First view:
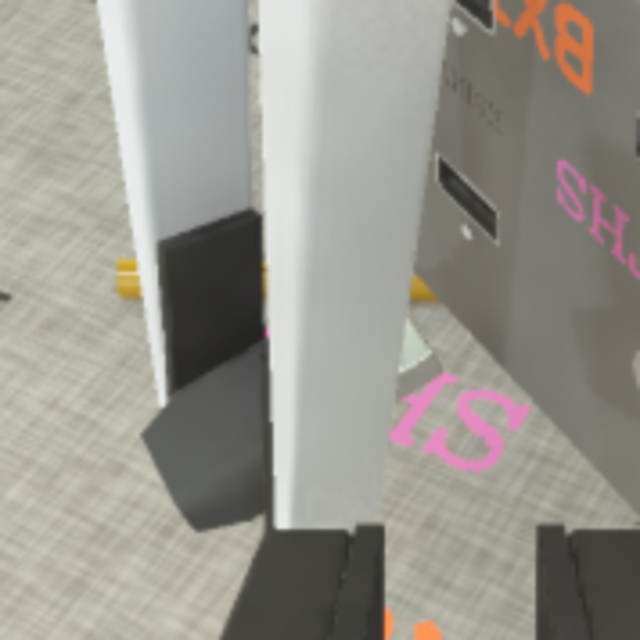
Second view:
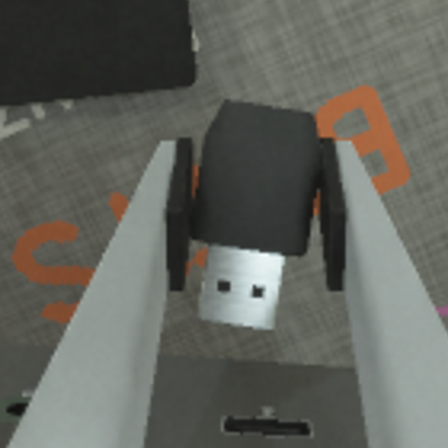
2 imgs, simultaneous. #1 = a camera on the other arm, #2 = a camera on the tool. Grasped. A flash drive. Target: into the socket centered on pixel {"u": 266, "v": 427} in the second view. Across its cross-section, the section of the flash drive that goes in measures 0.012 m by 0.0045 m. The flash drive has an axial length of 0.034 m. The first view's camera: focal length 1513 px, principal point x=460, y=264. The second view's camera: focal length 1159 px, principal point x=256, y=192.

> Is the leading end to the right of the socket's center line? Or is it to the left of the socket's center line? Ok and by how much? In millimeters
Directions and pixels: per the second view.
Left, 6 mm

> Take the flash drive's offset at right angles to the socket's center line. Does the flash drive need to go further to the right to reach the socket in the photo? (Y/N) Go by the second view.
Y

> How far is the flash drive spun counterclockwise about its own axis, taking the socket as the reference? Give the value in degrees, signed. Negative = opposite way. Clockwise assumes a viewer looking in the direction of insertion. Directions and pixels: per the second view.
2

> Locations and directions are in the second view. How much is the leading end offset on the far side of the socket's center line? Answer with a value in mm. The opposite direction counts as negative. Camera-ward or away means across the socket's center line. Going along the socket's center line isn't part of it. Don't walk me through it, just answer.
11

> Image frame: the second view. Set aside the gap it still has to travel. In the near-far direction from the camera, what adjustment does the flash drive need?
Move it nearer the camera.

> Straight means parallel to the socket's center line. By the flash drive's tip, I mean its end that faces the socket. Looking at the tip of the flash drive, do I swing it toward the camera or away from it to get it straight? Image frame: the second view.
Away

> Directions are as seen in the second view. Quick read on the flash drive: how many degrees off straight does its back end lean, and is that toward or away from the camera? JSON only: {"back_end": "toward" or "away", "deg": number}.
{"back_end": "away", "deg": 14}

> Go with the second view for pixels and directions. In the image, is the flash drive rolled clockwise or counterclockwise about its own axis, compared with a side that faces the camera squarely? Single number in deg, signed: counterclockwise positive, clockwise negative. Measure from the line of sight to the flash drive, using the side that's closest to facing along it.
2

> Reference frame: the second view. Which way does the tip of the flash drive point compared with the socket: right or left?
Left

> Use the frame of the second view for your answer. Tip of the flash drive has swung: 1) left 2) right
1
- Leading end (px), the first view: x=417, y=331
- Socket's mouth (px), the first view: x=467, y=198
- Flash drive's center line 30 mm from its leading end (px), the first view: x=197, y=464
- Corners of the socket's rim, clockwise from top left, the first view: x=437, y=153, x=497, y=211, x=498, y=243, x=439, y=185
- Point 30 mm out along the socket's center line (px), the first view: x=244, y=303
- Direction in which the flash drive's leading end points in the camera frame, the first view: [0.85, -0.51, 0.13]
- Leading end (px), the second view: x=234, y=324
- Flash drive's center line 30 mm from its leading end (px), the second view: x=265, y=132
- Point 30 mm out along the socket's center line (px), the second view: x=280, y=232
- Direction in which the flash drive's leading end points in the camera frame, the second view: [-0.16, 0.99, 0.01]
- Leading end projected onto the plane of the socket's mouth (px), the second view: x=230, y=393
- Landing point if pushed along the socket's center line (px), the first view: x=497, y=290

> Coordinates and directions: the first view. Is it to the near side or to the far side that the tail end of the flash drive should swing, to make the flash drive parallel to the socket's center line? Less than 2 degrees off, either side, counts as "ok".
Near side

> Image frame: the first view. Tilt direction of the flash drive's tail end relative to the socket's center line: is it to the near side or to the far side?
Far side

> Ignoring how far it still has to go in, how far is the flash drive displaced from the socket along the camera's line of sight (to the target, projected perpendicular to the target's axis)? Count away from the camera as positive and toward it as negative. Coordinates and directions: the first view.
+4 mm

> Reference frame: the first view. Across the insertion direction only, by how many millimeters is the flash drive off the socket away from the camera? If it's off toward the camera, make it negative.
+4 mm
